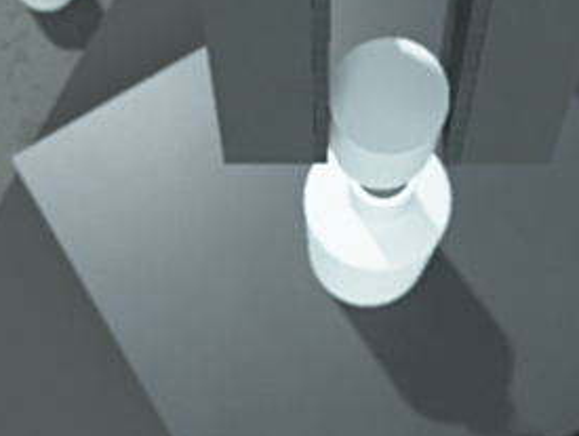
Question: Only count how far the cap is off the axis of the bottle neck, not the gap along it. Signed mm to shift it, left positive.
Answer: -1.4 mm
